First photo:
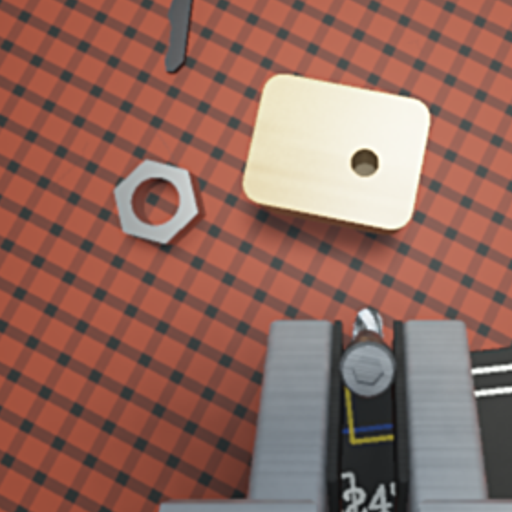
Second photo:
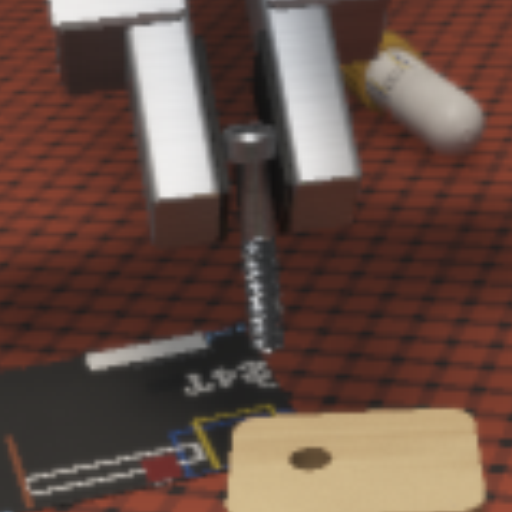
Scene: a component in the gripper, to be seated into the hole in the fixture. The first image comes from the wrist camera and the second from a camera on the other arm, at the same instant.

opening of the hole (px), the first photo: (364, 162)
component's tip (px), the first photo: (367, 322)
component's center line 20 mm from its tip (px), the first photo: (367, 345)
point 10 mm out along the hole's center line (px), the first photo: (365, 155)
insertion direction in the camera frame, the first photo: [-0.01, 0.12, 0.99]
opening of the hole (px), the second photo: (310, 458)
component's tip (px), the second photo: (267, 345)
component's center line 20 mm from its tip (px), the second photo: (257, 232)
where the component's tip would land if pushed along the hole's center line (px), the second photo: (268, 354)
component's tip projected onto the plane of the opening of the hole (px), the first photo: (367, 321)

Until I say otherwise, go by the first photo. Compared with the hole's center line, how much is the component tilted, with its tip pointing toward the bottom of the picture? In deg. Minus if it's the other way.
-7

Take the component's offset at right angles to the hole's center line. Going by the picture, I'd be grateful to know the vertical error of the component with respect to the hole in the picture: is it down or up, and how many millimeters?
Down, 35.4 mm

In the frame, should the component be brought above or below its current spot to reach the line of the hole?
Above

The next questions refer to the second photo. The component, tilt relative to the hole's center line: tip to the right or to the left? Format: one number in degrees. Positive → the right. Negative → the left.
1
